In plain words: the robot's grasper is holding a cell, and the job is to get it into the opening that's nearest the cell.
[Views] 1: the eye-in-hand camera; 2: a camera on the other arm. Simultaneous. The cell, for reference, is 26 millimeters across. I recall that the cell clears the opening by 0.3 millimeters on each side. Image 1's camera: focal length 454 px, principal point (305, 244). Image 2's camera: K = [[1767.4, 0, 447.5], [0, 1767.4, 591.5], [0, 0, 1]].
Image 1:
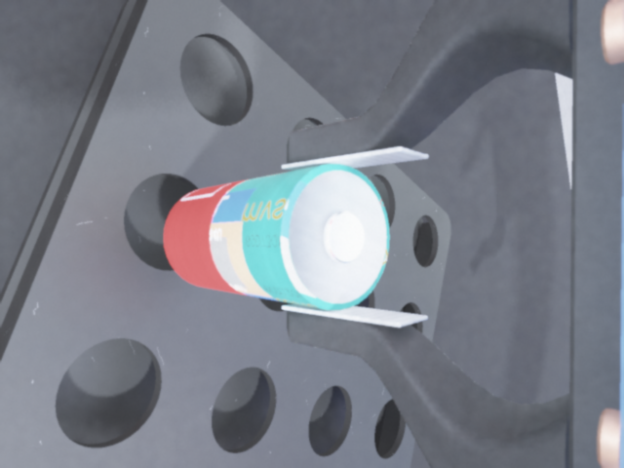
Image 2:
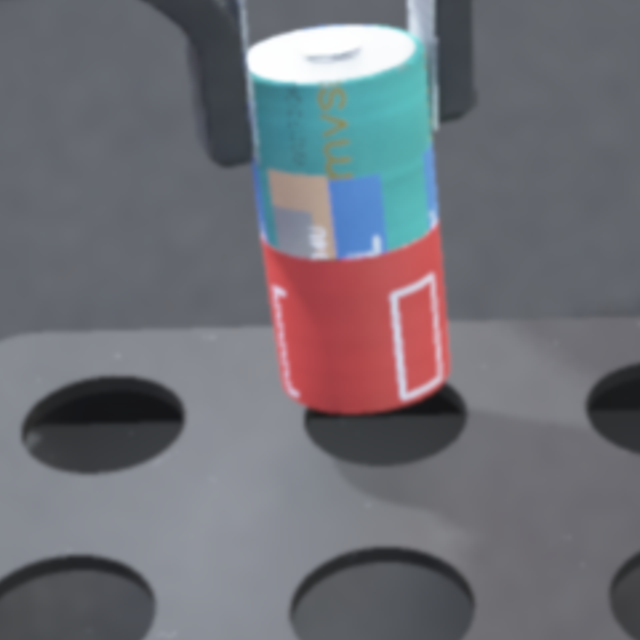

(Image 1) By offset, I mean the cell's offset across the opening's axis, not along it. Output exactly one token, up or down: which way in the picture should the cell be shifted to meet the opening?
up

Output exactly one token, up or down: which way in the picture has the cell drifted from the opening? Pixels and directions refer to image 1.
down

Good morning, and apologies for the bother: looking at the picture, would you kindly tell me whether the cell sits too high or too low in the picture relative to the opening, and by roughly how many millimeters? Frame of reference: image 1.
Too low, by 4.4 mm

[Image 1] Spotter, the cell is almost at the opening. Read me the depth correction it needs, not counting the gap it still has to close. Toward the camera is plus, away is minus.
+4.4 mm

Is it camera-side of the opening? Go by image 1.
No.

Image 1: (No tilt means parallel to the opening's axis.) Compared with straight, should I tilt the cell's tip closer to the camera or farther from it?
Closer to the camera.

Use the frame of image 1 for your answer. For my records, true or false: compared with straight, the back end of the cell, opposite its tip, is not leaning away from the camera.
True

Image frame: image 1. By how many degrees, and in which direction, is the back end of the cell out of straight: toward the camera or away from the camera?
8.6°, toward the camera
